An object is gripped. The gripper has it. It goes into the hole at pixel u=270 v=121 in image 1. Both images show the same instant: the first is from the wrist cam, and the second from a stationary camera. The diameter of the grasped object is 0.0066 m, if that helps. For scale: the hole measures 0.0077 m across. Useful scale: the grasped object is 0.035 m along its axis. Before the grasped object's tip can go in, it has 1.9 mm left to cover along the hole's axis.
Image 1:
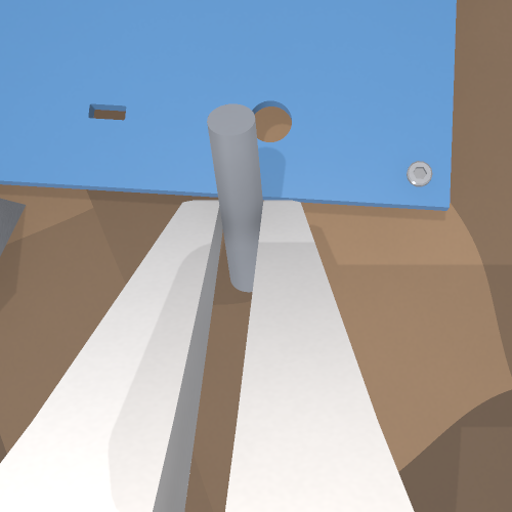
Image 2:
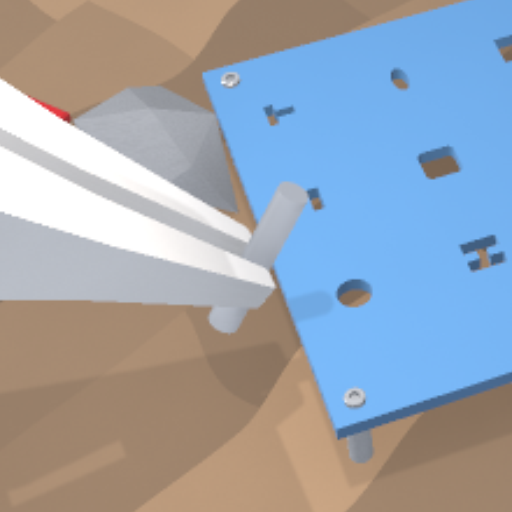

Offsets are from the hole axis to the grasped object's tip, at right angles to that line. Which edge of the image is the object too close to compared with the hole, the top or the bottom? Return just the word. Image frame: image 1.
bottom
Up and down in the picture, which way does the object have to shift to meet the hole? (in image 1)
Up
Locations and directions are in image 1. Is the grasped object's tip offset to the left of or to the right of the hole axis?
Left
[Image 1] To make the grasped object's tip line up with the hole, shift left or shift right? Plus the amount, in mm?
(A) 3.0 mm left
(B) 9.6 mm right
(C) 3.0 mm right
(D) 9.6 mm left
C
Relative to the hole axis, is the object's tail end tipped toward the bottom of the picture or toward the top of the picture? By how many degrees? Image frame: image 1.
Up, 32°
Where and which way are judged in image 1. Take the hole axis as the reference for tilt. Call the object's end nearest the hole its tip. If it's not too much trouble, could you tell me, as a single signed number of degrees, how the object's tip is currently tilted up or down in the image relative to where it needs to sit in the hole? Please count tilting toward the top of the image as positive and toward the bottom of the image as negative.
-32°
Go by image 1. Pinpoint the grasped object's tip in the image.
[250, 276]
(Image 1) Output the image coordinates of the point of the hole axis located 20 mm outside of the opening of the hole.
[262, 83]
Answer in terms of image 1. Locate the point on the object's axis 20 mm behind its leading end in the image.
[240, 194]
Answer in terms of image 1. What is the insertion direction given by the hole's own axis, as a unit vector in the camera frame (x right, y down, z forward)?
[0.00, 0.18, 0.98]
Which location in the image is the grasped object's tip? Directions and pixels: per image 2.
[223, 322]
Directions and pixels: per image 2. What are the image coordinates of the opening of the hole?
[354, 293]
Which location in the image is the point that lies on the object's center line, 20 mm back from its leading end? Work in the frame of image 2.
[263, 248]
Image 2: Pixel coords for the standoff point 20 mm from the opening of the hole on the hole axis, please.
[347, 228]
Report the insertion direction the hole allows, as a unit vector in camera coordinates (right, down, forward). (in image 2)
[0.01, 0.79, 0.61]
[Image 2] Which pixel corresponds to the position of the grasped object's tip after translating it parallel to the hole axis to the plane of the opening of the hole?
[224, 328]
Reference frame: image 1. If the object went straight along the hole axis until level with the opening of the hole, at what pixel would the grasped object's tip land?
[250, 277]
